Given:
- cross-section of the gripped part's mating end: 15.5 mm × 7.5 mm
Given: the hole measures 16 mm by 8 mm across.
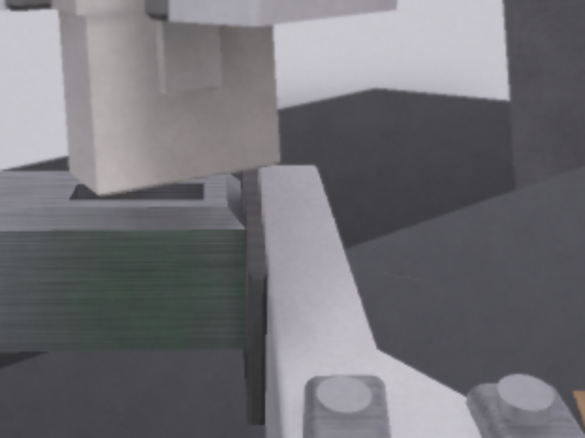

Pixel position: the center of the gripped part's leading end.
[175, 170]
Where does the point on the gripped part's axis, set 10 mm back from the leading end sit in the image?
[167, 49]
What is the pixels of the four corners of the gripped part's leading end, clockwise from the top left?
[69, 176], [240, 147], [280, 165], [97, 198]
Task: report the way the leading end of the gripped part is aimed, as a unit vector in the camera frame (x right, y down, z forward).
[0.05, 0.99, 0.09]
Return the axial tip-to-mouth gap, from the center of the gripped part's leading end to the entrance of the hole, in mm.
12
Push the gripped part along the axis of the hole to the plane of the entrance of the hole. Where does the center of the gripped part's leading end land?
[175, 315]
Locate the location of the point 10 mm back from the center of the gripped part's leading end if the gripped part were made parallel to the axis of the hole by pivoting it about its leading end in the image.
[174, 48]
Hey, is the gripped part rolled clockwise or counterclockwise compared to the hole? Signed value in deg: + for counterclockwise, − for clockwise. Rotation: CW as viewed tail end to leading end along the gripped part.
+24
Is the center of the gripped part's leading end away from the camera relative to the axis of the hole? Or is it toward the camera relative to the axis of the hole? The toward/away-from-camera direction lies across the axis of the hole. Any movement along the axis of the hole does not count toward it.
toward
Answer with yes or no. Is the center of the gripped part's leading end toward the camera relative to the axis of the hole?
yes
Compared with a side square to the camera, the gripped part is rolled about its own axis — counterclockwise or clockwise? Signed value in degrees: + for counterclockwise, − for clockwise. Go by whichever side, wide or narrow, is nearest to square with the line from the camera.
+21
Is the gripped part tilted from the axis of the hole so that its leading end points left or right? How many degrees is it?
3 degrees right
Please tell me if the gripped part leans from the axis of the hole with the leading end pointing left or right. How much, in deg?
3 degrees right
